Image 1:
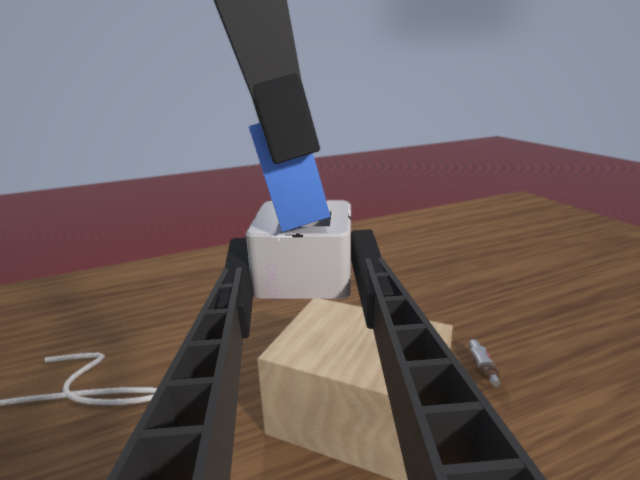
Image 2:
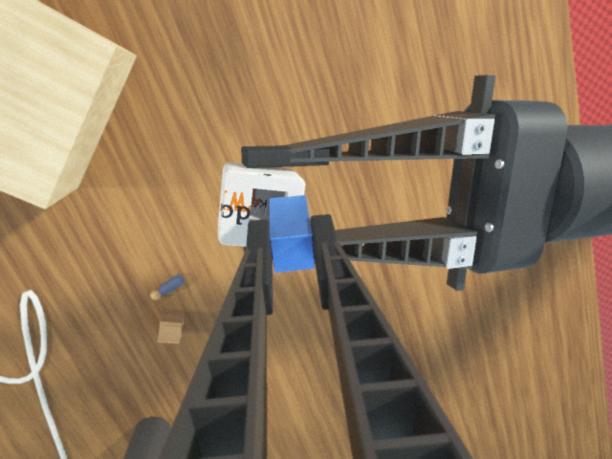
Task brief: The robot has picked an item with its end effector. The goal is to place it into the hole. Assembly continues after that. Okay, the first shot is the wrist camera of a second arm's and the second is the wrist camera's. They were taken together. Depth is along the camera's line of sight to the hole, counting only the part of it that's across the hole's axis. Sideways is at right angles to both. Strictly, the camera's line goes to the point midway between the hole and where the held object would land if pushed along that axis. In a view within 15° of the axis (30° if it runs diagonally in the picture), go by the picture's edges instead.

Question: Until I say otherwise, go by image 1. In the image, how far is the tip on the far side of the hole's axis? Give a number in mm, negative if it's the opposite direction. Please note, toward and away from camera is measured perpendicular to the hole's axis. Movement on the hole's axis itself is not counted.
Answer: -9
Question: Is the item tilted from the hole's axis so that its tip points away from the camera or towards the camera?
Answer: Towards
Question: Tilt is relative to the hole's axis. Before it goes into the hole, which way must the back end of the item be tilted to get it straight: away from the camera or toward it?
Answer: The back end must be tilted 6° toward the camera.
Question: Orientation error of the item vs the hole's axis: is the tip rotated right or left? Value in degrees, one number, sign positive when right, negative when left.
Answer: 14
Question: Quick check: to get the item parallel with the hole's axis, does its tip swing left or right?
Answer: Left
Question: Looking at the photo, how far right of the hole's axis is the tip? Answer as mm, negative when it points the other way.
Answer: -2
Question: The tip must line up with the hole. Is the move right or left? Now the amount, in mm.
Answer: Right, 2 mm
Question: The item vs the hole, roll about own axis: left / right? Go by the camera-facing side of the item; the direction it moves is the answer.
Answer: Right
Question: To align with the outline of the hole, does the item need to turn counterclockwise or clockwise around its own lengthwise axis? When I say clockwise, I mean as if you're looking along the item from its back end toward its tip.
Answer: Clockwise
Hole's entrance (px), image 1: [308, 218]
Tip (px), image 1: [303, 219]
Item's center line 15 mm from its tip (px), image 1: [289, 174]
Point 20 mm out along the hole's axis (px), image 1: [305, 159]
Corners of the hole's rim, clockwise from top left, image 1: [288, 210], [331, 210], [330, 226], [282, 226]
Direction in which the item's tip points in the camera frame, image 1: [0.27, 0.92, 0.27]
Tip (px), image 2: [289, 212]
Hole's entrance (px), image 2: [268, 207]
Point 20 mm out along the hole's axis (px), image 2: [274, 220]
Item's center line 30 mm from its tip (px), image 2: [292, 251]
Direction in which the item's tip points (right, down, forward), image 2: [-0.08, -0.51, 0.86]
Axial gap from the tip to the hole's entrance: 3 mm
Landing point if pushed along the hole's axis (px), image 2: [288, 210]
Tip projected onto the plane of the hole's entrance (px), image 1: [303, 227]
